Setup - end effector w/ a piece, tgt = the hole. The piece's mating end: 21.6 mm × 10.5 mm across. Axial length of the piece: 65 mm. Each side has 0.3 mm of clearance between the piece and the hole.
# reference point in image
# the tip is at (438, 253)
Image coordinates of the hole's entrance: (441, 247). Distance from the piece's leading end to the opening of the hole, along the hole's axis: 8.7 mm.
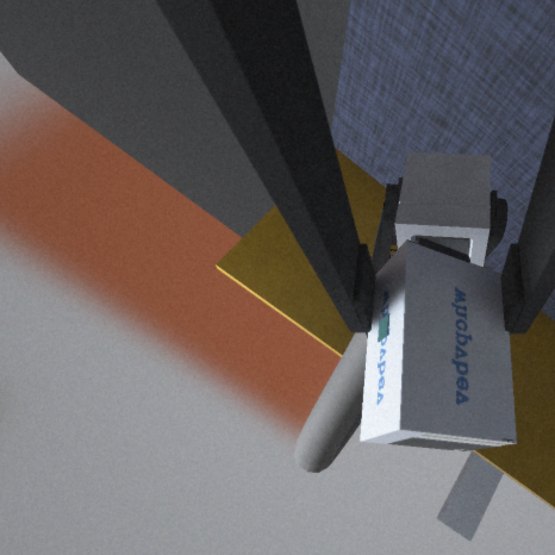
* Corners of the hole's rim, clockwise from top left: (412, 236), (471, 239), (469, 258), (413, 255)
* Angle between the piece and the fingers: 90°
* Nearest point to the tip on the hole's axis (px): (439, 265)
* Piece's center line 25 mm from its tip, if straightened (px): (432, 311)
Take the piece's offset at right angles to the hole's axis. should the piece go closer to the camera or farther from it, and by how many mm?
farther from the camera, 6.8 mm
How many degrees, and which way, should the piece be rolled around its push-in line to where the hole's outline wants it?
32° counterclockwise.
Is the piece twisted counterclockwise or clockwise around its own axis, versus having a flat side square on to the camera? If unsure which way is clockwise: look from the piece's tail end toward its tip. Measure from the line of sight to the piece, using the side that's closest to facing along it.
Clockwise
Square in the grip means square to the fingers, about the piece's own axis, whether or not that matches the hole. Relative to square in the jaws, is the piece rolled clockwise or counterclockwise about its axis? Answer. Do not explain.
Clockwise
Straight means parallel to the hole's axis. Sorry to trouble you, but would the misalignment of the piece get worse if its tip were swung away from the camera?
No
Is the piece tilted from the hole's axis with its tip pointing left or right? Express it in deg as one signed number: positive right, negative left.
-4
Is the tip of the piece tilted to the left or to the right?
The tip is tilted to the left.
